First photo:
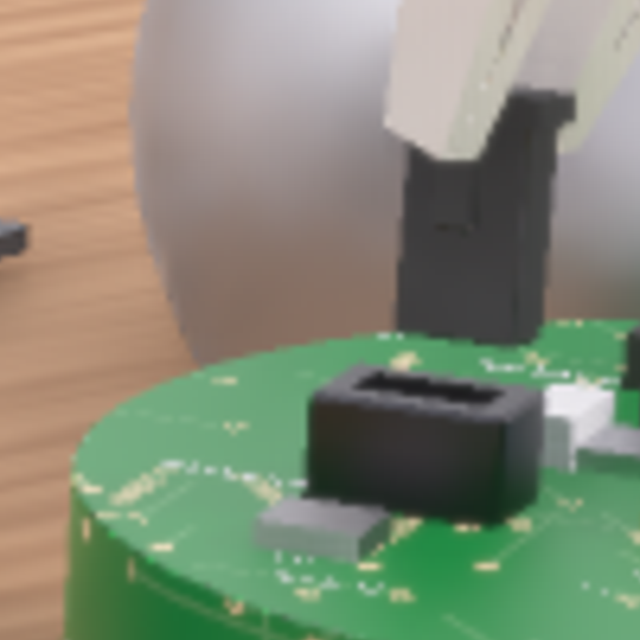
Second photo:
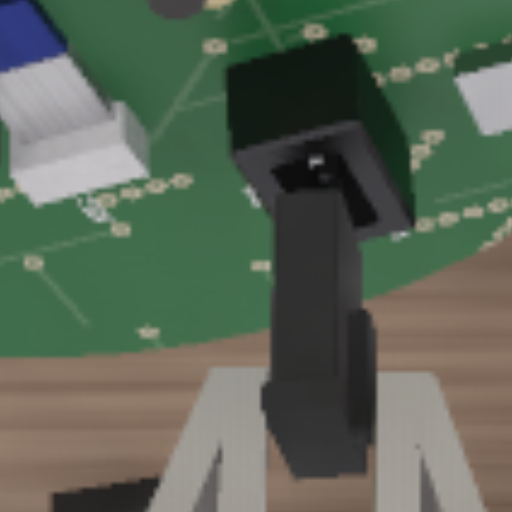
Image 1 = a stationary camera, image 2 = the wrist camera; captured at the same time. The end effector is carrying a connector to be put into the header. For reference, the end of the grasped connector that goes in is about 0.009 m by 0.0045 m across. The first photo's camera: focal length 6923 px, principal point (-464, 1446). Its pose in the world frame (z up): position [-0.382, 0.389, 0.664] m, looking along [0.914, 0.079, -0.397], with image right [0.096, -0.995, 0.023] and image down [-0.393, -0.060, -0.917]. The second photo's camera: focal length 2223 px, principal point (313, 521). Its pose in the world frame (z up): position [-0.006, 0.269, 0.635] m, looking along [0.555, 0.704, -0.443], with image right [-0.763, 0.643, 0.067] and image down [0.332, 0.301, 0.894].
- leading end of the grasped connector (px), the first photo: (466, 338)
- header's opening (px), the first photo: (428, 389)
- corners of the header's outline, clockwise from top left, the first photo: (348, 388), (373, 371), (509, 390), (484, 407)
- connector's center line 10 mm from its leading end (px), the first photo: (479, 185)
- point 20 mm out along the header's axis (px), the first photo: (451, 89)
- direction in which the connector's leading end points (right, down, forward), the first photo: [-0.04, 0.95, 0.31]
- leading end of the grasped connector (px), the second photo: (319, 223)
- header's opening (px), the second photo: (326, 195)
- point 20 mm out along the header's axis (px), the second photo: (348, 451)
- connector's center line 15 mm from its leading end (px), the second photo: (316, 425)
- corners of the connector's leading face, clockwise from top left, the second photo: (272, 191), (340, 185), (363, 254), (299, 259)
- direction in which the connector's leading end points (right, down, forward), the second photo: [0.01, -0.92, 0.39]
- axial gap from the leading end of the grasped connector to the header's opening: 3.8 mm
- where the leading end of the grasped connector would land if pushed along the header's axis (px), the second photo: (315, 177)
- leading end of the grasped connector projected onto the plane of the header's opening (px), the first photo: (462, 394)
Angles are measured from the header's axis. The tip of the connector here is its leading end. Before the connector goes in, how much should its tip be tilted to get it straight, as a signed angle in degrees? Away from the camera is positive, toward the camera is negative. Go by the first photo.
+6°
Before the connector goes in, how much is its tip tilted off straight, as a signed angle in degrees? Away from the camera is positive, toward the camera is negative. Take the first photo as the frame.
-6°
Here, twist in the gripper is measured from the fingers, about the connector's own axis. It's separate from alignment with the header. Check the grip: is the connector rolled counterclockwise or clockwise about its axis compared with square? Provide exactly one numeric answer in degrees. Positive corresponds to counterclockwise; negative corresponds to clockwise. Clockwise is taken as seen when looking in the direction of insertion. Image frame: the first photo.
11
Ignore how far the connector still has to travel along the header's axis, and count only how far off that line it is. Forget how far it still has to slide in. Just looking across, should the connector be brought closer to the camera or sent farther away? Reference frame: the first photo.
farther away
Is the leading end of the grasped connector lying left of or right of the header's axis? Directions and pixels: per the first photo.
right
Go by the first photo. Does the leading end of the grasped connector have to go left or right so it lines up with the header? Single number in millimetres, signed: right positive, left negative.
-2.2
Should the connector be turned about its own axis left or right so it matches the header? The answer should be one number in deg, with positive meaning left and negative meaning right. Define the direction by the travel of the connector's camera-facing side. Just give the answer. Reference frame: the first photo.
-9
